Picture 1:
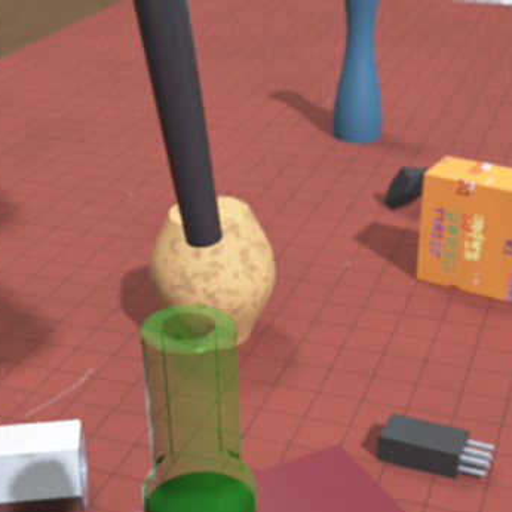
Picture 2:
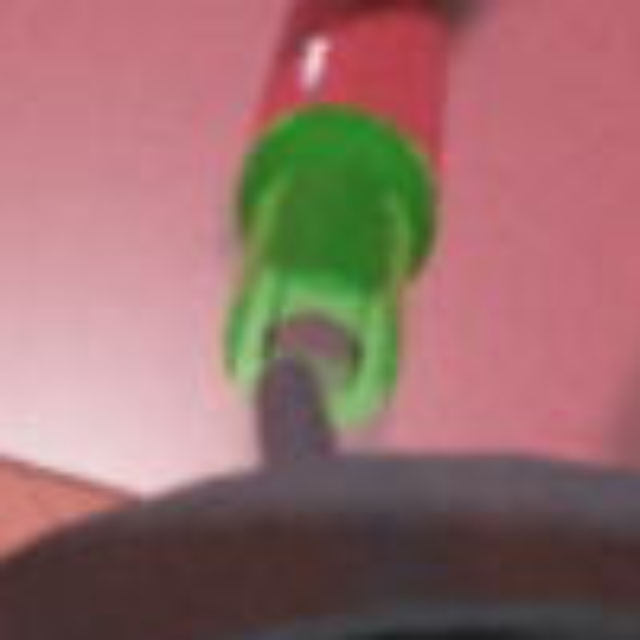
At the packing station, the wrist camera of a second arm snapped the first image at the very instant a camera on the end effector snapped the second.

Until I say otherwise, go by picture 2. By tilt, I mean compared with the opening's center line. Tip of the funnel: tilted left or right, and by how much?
Left by 9°
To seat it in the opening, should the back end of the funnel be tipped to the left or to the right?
left
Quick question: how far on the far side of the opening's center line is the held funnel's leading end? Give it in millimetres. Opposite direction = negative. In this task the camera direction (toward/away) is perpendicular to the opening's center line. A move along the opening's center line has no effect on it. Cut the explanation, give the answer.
-4.0
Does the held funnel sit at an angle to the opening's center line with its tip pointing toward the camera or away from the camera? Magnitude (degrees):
away, 3°
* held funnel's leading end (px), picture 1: [204, 237]
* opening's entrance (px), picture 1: [188, 326]
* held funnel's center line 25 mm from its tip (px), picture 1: [169, 48]
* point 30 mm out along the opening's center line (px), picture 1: [173, 113]
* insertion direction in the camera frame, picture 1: [0.02, 0.85, 0.53]
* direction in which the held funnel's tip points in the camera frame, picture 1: [0.12, 0.77, 0.63]
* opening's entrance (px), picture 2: [311, 357]
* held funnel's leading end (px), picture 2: [288, 391]
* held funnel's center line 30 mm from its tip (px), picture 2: [328, 614]
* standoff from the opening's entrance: 14.7 mm
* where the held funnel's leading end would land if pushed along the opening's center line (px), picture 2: [305, 305]
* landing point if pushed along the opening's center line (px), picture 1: [209, 336]
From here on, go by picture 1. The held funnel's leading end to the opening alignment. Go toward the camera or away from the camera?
away
